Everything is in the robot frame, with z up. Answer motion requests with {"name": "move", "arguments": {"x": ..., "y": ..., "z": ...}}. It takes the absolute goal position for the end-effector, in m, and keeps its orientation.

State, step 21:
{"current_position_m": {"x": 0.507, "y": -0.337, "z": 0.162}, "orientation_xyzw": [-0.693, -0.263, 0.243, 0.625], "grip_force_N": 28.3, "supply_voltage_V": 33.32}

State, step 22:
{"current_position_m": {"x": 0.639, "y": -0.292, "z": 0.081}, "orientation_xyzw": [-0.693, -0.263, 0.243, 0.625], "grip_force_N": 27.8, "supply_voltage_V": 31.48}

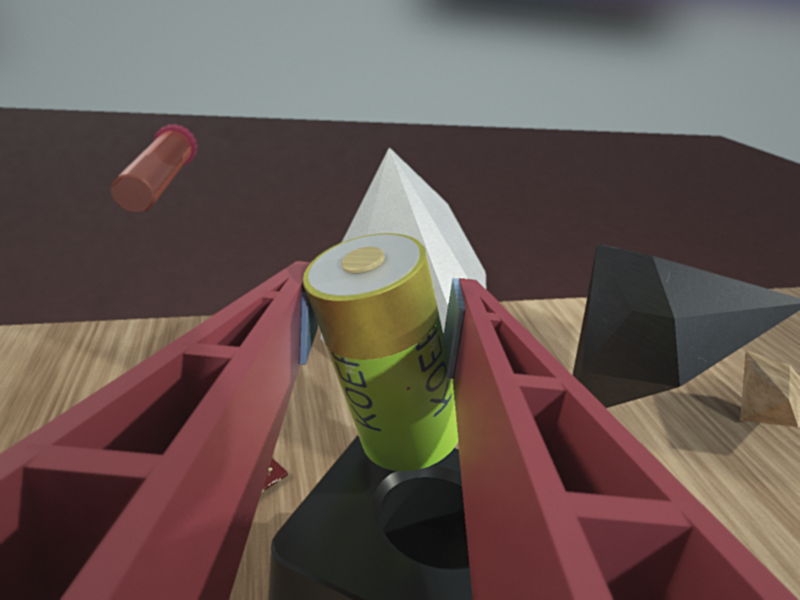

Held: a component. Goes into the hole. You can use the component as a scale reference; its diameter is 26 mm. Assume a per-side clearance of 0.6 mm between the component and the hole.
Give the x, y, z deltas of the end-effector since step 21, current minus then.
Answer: {"x": 0.132, "y": 0.045, "z": -0.081}
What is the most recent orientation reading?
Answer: [-0.693, -0.263, 0.243, 0.625]
